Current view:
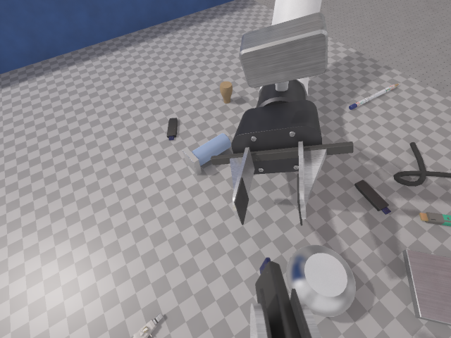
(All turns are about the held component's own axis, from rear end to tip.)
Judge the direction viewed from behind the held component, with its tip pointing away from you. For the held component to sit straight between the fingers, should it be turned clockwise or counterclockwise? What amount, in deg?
24° counterclockwise
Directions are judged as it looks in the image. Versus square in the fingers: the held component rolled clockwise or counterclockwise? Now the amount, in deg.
24° clockwise
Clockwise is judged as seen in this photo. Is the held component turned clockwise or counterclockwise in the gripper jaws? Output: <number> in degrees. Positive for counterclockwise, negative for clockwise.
-24
